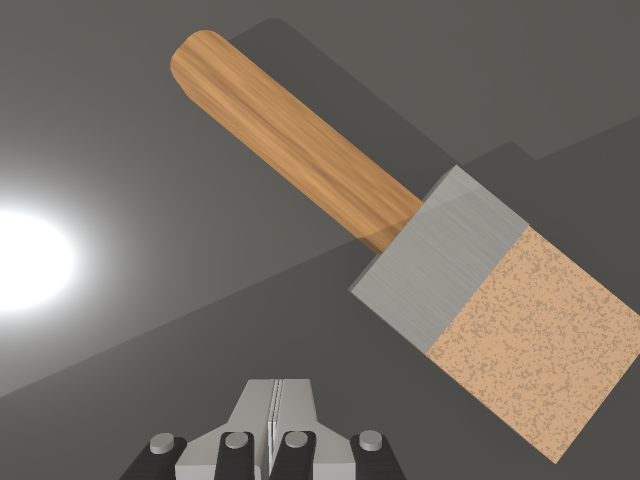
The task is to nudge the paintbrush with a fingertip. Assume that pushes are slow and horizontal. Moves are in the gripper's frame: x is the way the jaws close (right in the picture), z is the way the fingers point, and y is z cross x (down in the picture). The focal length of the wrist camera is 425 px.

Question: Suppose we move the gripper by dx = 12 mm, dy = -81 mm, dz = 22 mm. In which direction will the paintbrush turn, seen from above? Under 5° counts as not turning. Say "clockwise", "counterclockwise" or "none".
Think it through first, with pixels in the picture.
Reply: The push goes from (280, 413) to (321, 116).
In the picture, it goes mostly up.
The center of mass is at (419, 246).
The push's line passes left of the center of mass.
Pushing up, left of the center of mass, turns it clockwise.
Answer: clockwise
